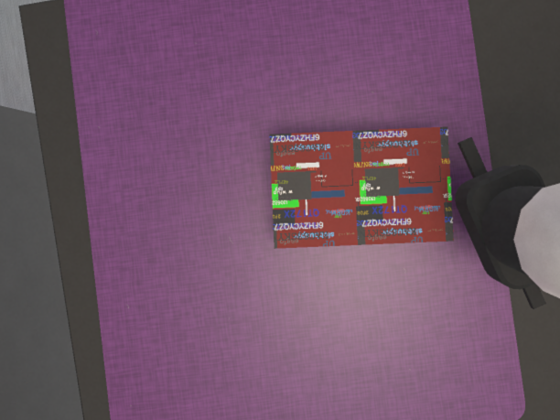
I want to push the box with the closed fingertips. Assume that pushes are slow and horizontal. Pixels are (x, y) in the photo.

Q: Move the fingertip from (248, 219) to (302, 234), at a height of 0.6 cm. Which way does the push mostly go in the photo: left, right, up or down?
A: right

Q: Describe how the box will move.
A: It slides, and turns counterclockwise by about 20° (seen from above).
